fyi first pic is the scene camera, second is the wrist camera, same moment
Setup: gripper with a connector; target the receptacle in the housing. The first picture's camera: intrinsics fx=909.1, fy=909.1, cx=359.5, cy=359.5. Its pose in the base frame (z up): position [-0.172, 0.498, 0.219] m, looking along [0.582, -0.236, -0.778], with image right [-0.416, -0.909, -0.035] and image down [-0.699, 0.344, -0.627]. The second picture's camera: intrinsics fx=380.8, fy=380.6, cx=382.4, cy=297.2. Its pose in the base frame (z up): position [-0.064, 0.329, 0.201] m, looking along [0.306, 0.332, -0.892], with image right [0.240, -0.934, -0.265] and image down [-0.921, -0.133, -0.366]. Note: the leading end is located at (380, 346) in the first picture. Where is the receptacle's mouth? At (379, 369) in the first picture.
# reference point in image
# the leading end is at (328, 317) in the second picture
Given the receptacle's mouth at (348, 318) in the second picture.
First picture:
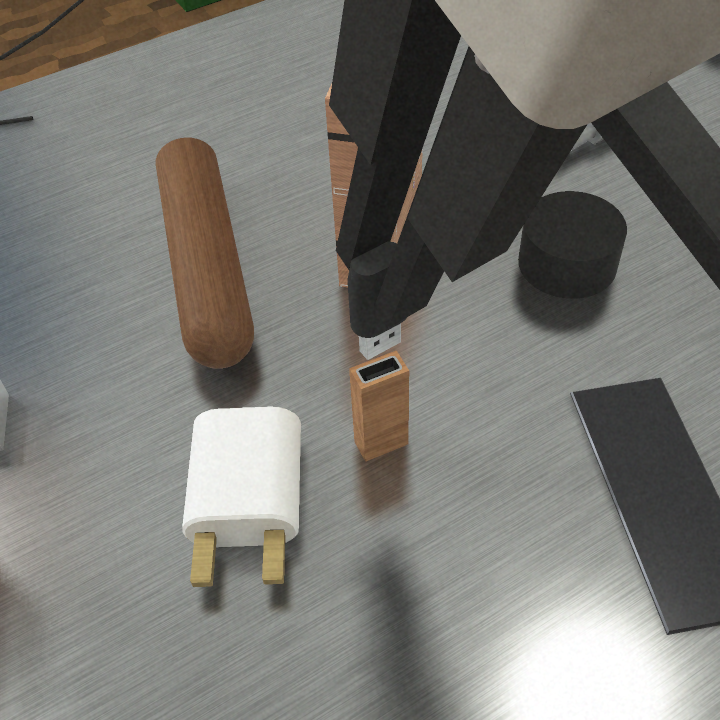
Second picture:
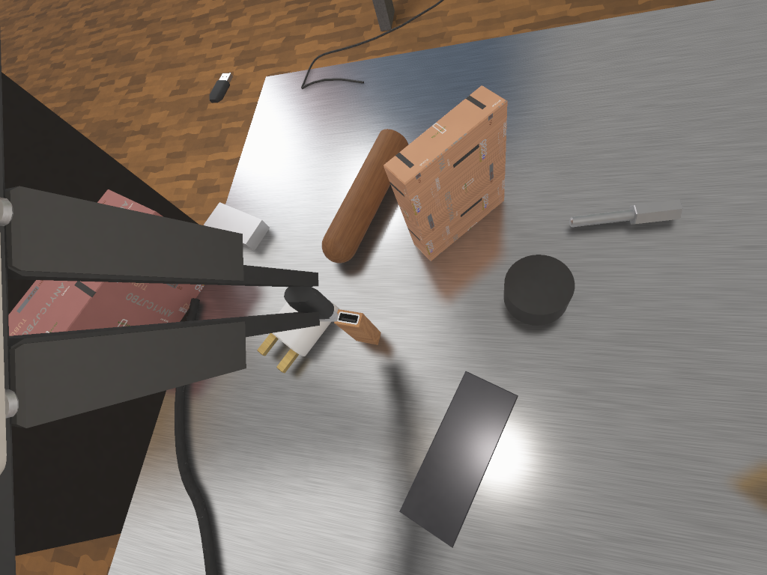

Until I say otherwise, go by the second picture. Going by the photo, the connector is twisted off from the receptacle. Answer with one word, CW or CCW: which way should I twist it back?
CW

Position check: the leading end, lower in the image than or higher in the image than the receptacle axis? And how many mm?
lower, 6 mm

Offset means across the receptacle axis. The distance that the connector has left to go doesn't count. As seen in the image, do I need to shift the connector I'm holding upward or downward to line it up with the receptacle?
upward

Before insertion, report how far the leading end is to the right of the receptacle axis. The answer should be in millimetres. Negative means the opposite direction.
-4

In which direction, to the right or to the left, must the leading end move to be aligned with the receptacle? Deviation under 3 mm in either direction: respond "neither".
right

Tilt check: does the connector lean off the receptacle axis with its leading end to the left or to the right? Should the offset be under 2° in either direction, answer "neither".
neither

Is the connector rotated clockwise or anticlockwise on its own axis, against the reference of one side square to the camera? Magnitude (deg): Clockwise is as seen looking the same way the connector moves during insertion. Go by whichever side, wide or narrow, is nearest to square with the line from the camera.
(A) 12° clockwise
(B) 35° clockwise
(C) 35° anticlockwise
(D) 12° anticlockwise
C

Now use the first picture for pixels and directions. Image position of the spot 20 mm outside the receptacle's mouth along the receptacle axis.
(377, 328)

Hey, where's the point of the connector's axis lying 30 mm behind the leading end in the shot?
(378, 275)

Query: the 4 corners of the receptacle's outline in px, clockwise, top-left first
(358, 370), (393, 357), (400, 368), (364, 381)

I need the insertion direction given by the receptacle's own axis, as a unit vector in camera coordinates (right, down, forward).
[0.04, 0.63, 0.78]

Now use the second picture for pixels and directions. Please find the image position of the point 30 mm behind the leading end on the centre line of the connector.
(304, 298)

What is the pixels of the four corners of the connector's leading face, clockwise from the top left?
(319, 314), (338, 314), (337, 321), (317, 321)

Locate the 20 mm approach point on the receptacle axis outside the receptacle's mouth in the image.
(336, 306)

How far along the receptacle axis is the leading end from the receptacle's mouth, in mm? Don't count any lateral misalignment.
20 mm

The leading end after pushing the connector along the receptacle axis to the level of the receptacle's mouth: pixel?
(341, 328)

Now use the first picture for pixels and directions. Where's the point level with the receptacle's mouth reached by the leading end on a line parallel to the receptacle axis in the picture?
(381, 388)
